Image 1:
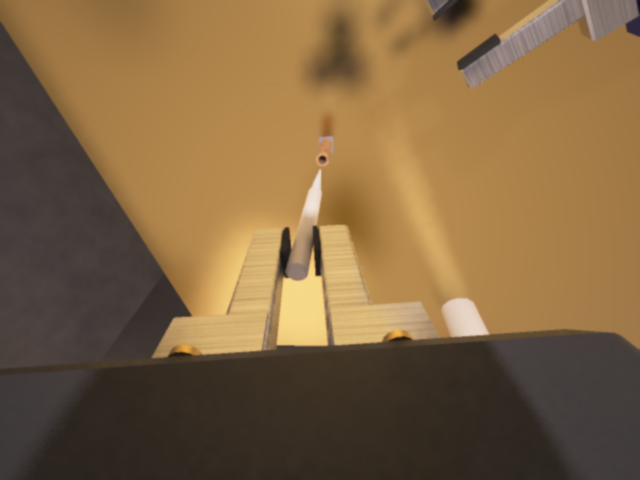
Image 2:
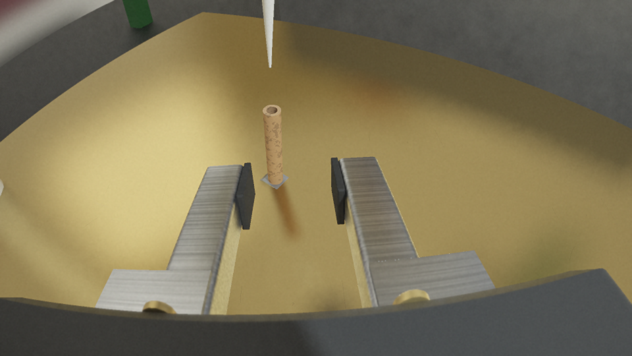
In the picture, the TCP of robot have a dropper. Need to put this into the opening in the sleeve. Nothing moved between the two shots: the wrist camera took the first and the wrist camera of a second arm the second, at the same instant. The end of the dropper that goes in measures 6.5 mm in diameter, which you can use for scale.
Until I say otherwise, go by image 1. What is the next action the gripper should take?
It's lined up and straight, so push it straight in.
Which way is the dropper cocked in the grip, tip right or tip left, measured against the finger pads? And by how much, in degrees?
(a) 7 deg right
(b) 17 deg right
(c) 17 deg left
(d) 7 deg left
a
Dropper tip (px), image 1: (320, 170)
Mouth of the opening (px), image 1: (322, 159)
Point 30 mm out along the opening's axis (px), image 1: (320, 170)
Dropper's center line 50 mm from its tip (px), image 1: (314, 196)
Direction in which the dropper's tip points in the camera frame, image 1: [0.07, -0.52, 0.85]
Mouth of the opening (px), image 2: (271, 110)
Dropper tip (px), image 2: (270, 66)
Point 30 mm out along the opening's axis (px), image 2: (270, 68)
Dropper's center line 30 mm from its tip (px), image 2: (268, 17)
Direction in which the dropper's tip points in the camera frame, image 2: [-0.05, 0.64, 0.77]
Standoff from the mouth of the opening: 31.2 mm
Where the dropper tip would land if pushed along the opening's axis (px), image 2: (271, 110)
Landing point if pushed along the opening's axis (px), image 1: (322, 159)
